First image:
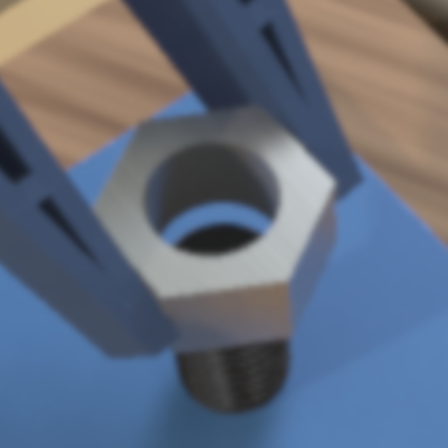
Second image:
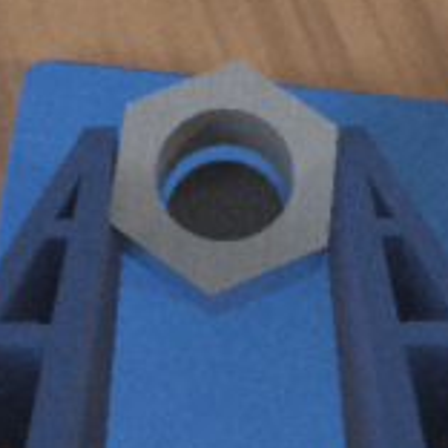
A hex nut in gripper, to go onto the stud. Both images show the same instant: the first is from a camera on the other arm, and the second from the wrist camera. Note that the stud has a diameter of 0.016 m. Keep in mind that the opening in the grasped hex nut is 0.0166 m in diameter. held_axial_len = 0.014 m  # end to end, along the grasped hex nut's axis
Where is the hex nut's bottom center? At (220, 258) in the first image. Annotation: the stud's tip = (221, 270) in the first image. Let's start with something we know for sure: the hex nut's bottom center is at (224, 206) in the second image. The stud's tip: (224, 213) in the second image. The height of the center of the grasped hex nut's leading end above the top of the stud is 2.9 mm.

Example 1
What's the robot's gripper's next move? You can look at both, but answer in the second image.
It's lined up and straight, so push it straight on.
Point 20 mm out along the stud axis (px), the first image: (209, 182)
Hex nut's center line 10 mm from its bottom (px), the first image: (214, 215)
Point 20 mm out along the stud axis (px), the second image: (225, 164)
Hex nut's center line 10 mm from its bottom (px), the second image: (224, 182)
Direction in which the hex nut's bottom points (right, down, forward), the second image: [0.01, 0.40, 0.91]
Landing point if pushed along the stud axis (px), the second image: (224, 212)
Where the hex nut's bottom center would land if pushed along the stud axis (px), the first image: (222, 271)
